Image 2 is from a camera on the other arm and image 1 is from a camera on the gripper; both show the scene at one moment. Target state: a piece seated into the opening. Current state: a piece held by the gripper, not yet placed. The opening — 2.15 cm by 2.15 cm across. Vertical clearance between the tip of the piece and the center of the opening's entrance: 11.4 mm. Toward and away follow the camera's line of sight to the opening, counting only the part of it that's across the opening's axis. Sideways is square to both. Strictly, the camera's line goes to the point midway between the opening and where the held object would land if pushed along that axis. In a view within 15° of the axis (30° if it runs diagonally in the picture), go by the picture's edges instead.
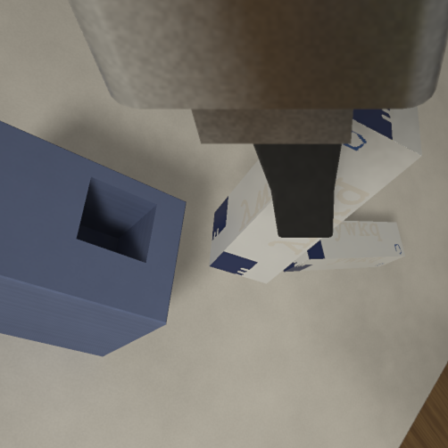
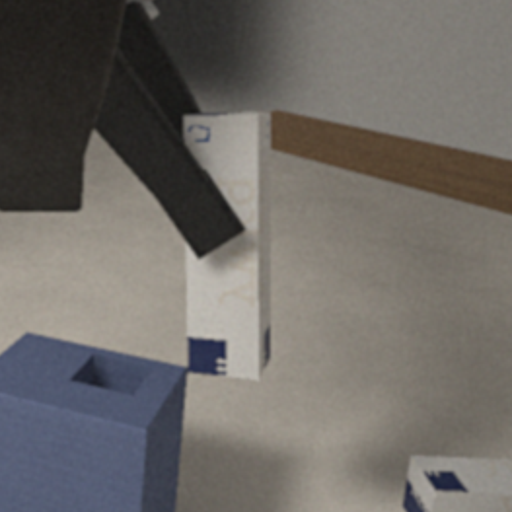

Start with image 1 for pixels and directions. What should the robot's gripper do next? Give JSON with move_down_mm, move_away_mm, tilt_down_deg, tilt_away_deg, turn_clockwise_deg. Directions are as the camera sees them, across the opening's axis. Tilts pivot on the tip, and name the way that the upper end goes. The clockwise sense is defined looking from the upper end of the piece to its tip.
{"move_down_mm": -29.4, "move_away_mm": -22.8, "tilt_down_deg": 9, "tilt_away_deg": 0, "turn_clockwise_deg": 0}
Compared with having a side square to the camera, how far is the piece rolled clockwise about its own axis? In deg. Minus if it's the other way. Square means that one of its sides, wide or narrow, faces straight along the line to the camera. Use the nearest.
-33.3
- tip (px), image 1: (240, 248)
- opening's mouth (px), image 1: (118, 220)
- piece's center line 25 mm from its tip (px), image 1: (277, 211)
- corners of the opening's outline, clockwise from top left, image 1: (91, 176), (156, 204), (146, 263), (76, 238)
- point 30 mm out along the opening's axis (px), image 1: (161, 180)
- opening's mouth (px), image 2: (112, 373)
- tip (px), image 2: (230, 365)
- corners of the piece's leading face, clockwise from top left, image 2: (204, 351), (270, 357), (258, 380), (187, 372)
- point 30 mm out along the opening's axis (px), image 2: (117, 286)
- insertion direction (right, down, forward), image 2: [-0.04, 0.96, 0.27]
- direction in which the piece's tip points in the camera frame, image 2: [0.04, 0.99, 0.14]
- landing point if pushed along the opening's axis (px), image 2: (226, 398)
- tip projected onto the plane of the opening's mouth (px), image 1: (223, 258)
